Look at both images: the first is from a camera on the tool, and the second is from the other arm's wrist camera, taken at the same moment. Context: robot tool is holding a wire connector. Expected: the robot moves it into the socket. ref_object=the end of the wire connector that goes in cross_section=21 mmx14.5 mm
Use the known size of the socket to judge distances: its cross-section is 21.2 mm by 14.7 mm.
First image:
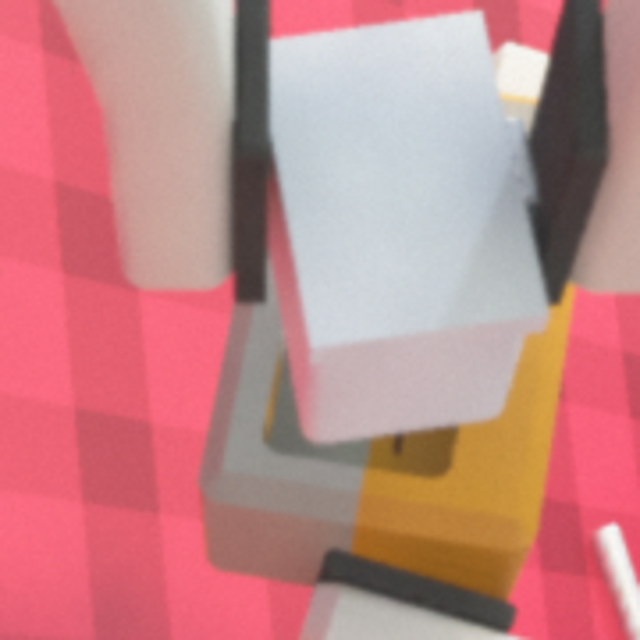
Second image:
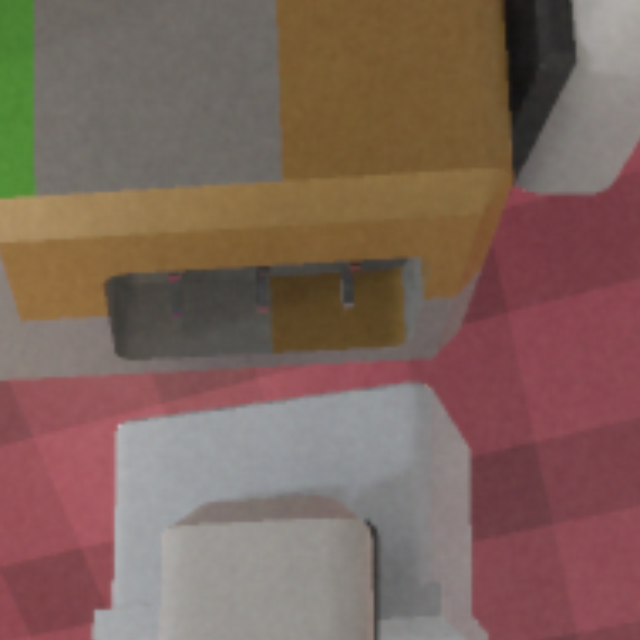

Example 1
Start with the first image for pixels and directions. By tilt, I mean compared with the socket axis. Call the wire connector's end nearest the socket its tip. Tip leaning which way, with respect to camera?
Toward the camera.
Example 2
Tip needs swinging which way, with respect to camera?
Away from the camera.
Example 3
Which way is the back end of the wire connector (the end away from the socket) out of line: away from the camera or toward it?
Away from the camera
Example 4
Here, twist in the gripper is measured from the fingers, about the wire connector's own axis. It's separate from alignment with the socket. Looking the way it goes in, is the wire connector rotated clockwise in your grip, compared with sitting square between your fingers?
No
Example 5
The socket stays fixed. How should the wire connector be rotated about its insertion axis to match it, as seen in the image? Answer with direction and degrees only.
clockwise 19 degrees
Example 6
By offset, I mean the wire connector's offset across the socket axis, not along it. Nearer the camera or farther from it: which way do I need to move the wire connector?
Farther from it.
